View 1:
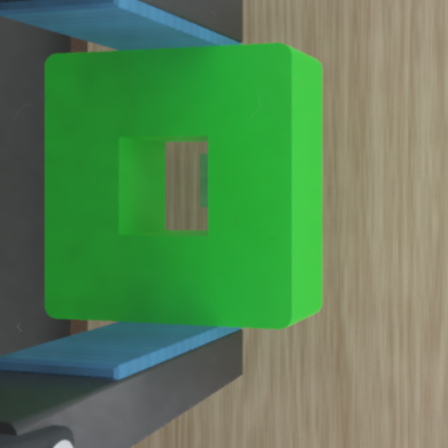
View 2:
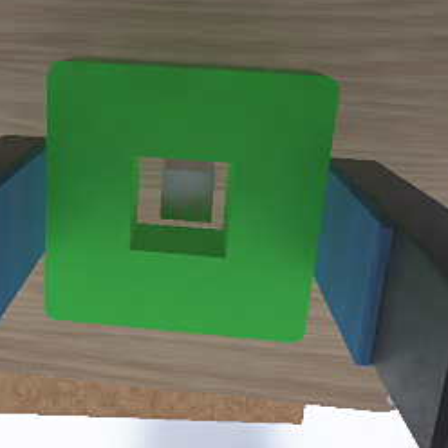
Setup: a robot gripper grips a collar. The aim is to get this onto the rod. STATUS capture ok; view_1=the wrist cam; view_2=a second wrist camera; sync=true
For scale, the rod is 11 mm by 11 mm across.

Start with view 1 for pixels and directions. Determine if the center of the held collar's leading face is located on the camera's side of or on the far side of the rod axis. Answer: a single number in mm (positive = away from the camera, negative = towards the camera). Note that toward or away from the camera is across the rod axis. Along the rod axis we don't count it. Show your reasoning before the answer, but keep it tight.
View 1: leading end at (205, 186), rod at (224, 180)
View 2: leading end at (182, 185), rod at (187, 196)
Let g be the gap along the axis, d the offset away from view 1's camera, and s the offset downward in view 1
s ≈ 1.2 mm
In view 1 it looks 3.7 mm out along the axis: 0.44 g + 0.9 d - 0.01 s = 3.7
In view 2 it looks -2.3 mm out along the axis: 0.27 g - 0.96 d - 0.04 s = -2.3
Solving: g = 2.3 mm, d = 3.0 mm
Answer: 3.0
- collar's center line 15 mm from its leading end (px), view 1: (166, 186)
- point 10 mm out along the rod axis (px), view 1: (200, 179)
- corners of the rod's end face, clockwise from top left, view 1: (199, 153), (249, 153), (249, 207), (199, 207)
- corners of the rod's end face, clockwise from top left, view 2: (163, 169), (215, 173), (210, 222), (159, 218)
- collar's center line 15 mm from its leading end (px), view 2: (180, 205)
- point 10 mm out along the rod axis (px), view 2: (186, 210)
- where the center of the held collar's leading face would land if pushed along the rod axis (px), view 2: (182, 182)
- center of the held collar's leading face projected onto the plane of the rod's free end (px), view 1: (211, 186)
